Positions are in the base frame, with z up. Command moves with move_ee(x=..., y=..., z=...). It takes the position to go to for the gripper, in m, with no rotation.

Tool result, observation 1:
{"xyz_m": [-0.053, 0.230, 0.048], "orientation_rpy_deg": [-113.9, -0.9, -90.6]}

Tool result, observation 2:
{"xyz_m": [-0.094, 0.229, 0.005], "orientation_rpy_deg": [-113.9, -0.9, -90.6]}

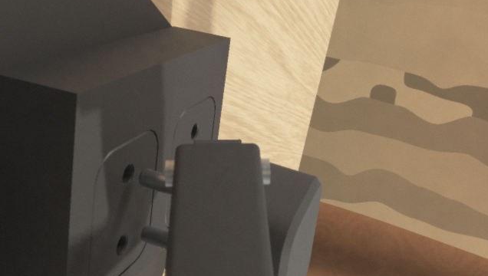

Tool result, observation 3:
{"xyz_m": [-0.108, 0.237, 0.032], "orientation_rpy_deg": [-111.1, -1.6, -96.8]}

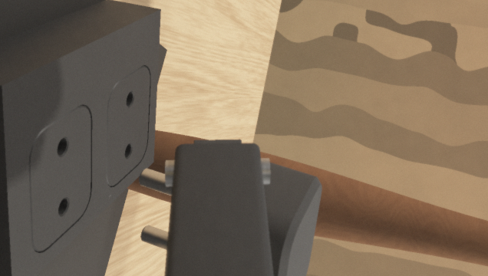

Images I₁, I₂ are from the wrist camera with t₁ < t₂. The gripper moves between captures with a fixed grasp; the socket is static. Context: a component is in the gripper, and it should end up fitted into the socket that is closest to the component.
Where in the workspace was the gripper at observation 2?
[-0.094, 0.229, 0.005]
